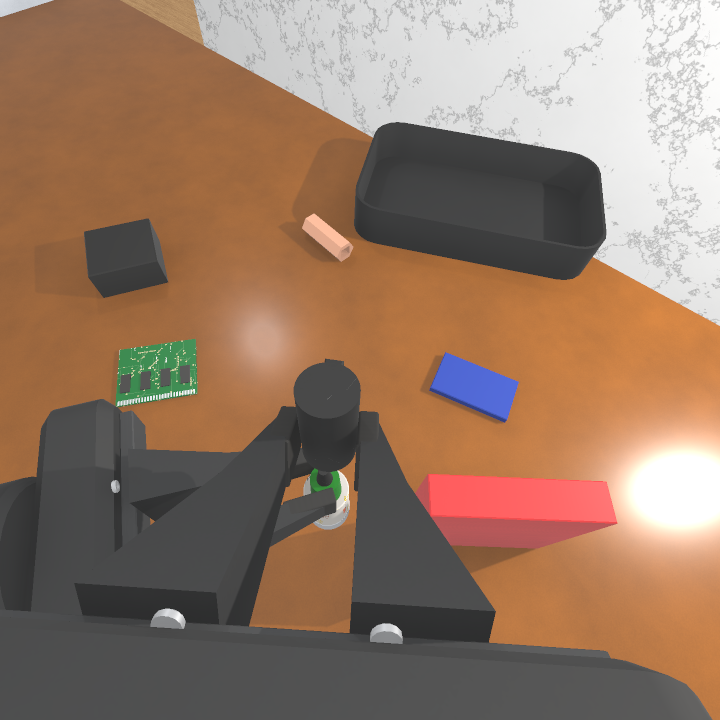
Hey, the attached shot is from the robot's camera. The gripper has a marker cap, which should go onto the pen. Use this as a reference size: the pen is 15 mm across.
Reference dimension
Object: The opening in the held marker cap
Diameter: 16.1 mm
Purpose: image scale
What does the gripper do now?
Tilt the marker cap's rear end 3.3° toward the camera, pivoting on its leading end. Move the marker cap 3 mm left and 2 mm away from the camera. Then slide it straight on.
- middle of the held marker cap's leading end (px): [329, 446]
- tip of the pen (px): [323, 470]
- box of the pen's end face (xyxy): [318, 465, 328, 475]
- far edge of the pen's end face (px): [322, 465]
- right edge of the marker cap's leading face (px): [356, 443]
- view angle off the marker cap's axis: 25.7°
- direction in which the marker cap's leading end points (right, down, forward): [-0.04, 0.60, 0.80]
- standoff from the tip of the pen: 30 mm
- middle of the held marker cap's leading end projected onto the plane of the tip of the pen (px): [332, 473]
